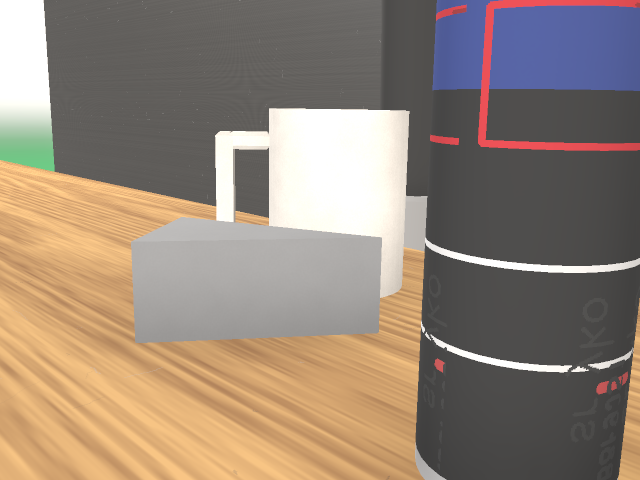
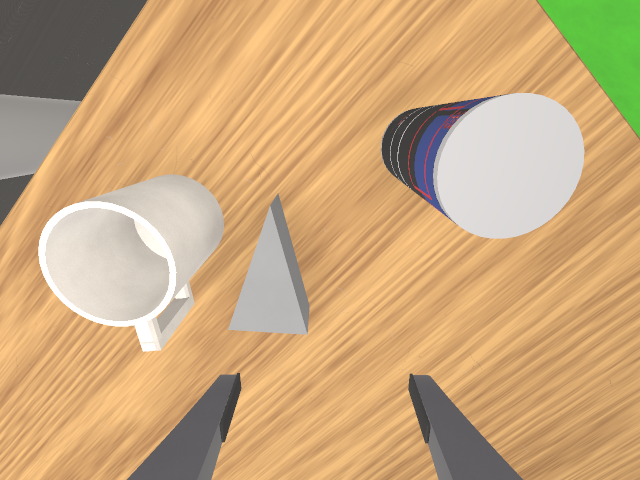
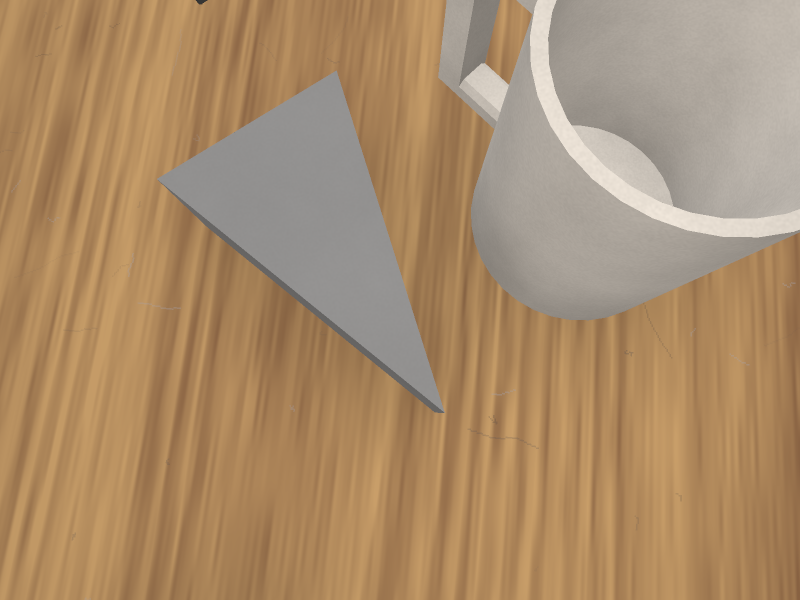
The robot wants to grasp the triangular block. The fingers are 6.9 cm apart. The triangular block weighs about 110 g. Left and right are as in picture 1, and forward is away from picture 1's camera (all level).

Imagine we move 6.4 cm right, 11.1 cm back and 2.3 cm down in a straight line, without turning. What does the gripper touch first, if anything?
The can
